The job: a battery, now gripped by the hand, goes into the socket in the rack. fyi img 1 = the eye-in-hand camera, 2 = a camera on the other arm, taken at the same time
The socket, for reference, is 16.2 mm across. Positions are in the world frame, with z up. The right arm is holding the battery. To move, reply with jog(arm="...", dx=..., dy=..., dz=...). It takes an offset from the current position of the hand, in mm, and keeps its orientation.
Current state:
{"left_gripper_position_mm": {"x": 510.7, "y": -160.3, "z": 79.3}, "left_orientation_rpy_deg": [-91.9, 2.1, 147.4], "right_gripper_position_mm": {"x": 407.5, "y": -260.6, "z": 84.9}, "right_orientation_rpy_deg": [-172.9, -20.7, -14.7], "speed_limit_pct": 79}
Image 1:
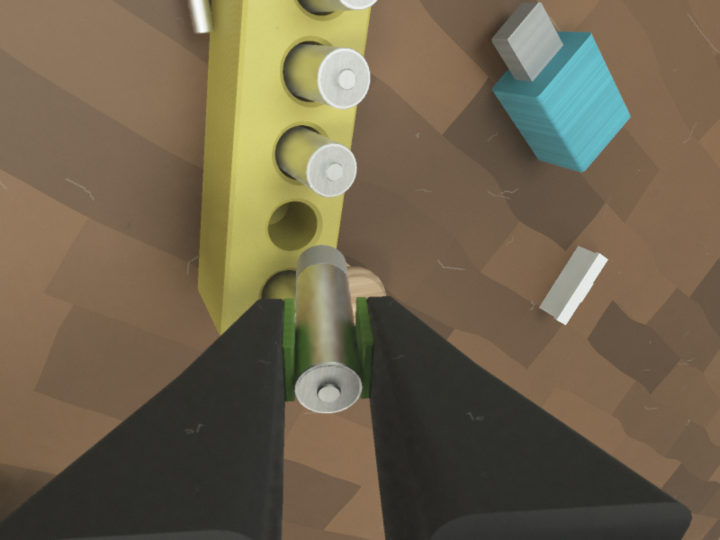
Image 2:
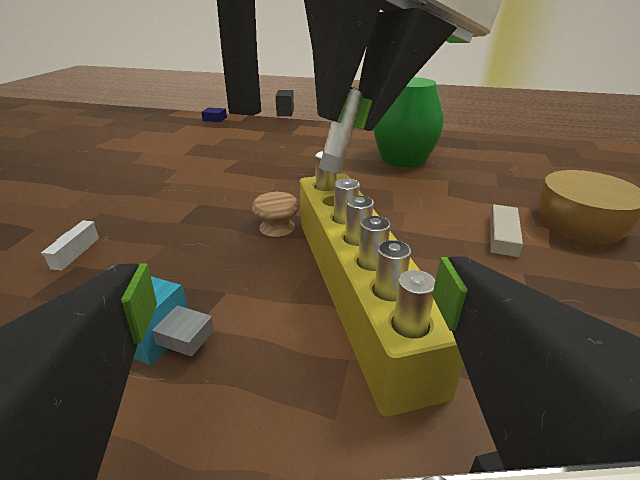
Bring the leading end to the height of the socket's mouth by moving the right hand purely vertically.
jog(arm="right", dx=0.0, dy=0.0, dz=-18.0)
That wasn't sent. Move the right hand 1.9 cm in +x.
jog(arm="right", dx=19.0, dy=0.0, dz=0.0)
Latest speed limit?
79%
